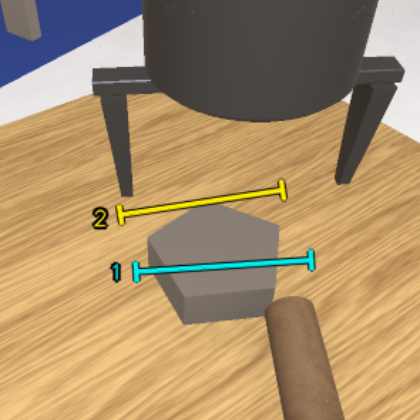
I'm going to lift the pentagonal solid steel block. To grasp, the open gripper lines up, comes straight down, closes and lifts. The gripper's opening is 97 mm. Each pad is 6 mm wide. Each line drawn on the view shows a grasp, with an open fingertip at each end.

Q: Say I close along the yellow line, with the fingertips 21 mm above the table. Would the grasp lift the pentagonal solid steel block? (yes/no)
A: no
